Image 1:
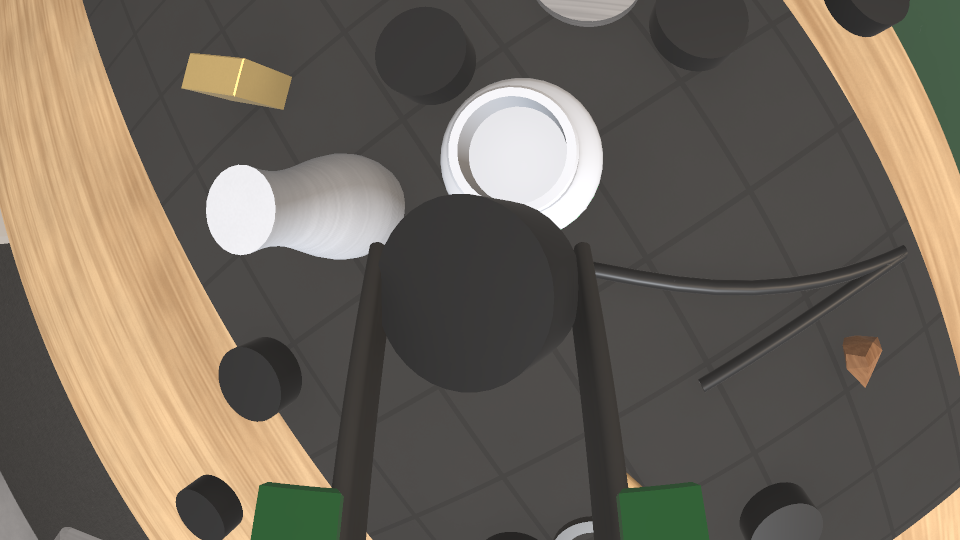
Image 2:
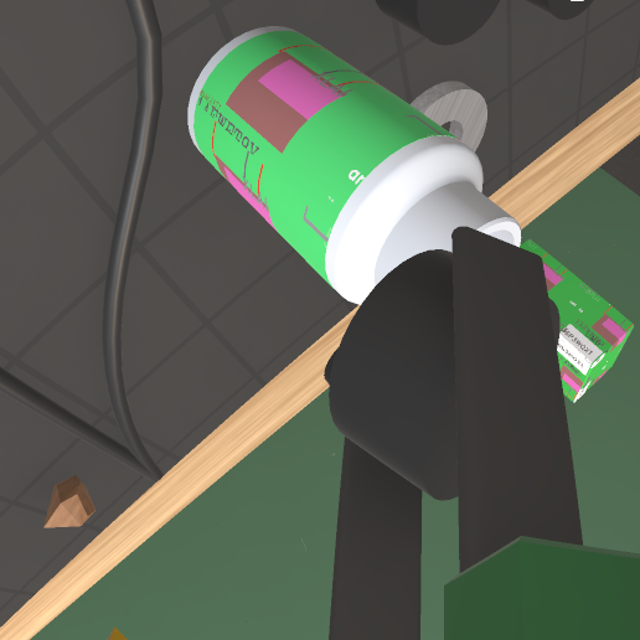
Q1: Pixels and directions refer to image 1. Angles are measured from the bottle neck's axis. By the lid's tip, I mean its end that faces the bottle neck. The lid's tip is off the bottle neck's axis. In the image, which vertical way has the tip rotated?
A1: Down
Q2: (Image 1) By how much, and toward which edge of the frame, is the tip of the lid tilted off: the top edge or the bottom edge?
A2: 3.2° toward the bottom edge
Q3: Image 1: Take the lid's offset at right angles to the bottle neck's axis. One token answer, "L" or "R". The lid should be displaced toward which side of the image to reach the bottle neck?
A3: R
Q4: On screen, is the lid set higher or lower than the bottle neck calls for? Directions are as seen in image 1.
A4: lower
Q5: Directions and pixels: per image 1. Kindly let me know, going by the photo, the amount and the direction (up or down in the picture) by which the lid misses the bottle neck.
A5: Down, 30.5 mm
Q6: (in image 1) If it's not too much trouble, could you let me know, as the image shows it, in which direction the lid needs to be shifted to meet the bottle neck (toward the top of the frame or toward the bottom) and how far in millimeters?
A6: Toward the top of the frame, 30.5 mm
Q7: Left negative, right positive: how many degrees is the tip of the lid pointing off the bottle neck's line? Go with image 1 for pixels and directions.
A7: 14.4°
